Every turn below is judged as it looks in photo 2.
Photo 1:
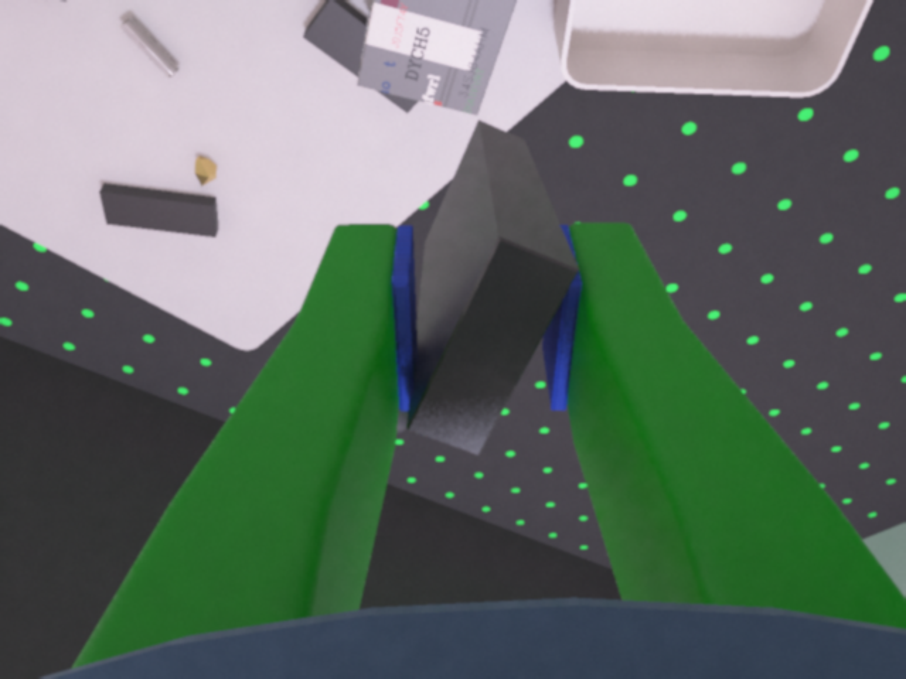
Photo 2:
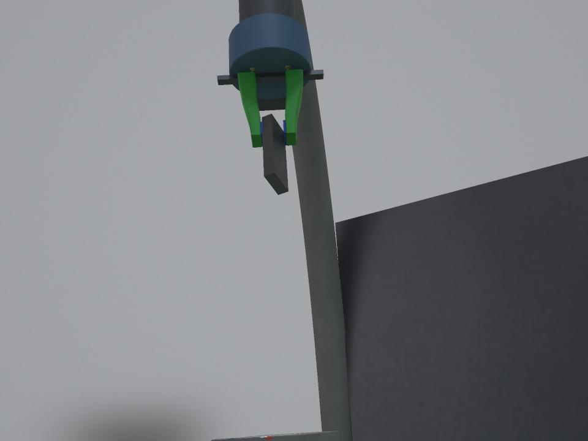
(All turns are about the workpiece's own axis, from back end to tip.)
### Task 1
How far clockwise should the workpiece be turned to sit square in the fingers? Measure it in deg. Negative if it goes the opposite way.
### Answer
23.4
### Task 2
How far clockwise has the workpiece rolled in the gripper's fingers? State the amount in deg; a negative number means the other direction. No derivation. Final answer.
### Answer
-23.4
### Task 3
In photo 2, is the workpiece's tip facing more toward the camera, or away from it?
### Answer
Toward
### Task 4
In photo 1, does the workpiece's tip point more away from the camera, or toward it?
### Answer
Away
